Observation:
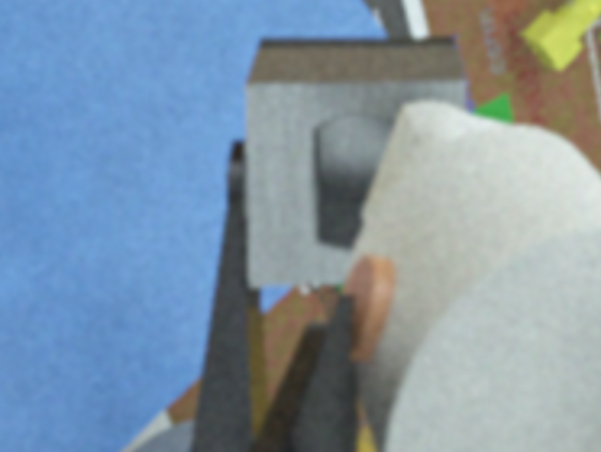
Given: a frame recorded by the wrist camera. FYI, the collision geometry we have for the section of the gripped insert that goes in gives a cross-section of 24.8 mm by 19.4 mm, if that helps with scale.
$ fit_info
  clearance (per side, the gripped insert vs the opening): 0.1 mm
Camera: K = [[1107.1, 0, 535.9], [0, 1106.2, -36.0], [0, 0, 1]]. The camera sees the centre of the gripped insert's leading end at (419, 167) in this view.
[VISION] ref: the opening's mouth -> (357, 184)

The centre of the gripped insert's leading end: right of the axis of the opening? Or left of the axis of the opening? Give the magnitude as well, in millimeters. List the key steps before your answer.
Tip at (419, 167), opening at (357, 184)
Gap along the axis ≈ 2.2 mm
Pushed straight in, it lands at (418, 162)
Its miss has a component of 62.4 px right
Scale that way ≈ 5.84 px/mm
Offset = 62.4 / 5.84 = 10.7 mm
Answer: 10.7 mm right
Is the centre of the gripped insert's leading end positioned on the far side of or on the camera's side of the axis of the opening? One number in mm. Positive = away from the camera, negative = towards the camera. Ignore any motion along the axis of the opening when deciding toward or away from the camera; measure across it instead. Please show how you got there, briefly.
Tip at (419, 167), opening at (357, 184)
Gap along the axis ≈ 2.2 mm
Pushed straight in, it lands at (418, 162)
Its miss has a component of 18.7 px towards the camera
Scale that way ≈ 5.39 px/mm
Offset = 18.7 / 5.39 = 3.5 mm
Answer: -3.5
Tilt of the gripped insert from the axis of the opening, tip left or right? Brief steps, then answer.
Tip at (419, 167)
50 mm back along its center line: (505, 325)
If it were straight, that would be at (436, 321)
The difference has a component of 69.3 px right
At about 7.76 px/mm, that's 69.3 / 7.76 = 8.9 mm
Its back end leans asin(8.9 / 50) = 10° that way, so its tip points left
Answer: left
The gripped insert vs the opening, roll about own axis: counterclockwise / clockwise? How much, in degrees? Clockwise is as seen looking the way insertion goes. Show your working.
Across its tip, its midline runs from (396, 228) to (442, 105)
Matched to the opening, that would run from (418, 229) to (420, 103)
So it's rolled about 19° clockwise
Answer: 19° clockwise
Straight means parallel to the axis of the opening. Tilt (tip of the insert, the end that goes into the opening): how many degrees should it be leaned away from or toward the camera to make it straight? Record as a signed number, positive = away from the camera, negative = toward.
2°
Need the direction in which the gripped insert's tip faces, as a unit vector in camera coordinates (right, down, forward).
[-0.32, -0.24, 0.92]
